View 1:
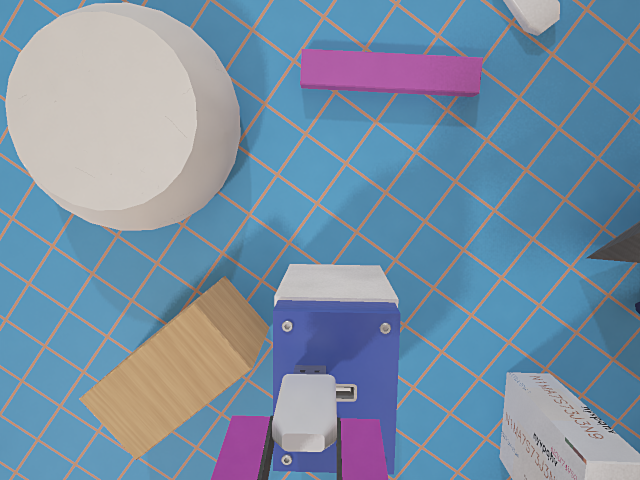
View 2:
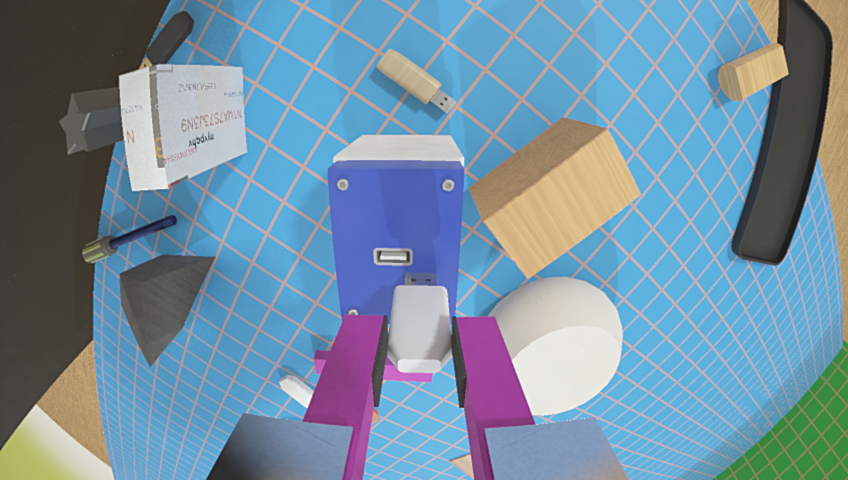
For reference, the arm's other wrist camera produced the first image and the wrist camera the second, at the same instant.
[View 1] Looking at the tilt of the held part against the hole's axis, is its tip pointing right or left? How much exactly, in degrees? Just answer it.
0°

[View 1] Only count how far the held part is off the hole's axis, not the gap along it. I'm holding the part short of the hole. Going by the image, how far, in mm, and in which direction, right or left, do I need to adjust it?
10.7 mm, right

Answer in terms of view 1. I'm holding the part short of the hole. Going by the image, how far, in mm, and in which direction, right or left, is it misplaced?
10.7 mm, left

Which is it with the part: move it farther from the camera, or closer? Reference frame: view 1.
Move it farther from the camera, 8.3 mm.

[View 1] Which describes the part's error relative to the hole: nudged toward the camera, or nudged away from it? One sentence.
It's nudged toward the camera.

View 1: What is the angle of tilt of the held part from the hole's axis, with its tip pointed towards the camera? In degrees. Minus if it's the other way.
-1

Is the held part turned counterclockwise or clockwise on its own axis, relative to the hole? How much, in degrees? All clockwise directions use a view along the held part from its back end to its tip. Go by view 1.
0°

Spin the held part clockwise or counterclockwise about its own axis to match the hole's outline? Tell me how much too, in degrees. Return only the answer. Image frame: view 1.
0°
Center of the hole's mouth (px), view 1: (337,392)
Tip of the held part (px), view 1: (310,370)
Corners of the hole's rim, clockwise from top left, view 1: (321,385), (354,386), (354,399), (321,398)
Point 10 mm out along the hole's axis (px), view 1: (338,405)
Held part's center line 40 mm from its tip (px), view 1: (304,428)
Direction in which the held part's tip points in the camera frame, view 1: [0.02, -0.12, 0.99]
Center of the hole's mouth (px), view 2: (393,256)
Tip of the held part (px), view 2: (421,277)
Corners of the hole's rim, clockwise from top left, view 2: (376,250), (409,251), (409,262), (376,262)
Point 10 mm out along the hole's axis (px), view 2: (390,269)
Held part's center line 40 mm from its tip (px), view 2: (419,348)
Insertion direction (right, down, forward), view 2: [-0.01, -0.40, 0.92]
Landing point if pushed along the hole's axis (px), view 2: (421,277)
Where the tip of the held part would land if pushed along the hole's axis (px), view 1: (310,370)
